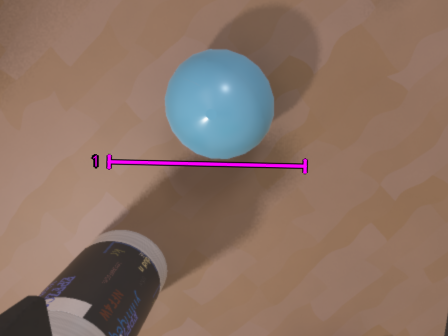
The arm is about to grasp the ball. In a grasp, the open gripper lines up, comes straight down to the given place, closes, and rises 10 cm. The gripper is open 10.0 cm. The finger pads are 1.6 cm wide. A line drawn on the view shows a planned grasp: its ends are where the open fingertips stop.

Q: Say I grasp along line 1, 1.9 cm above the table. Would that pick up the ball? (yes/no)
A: no
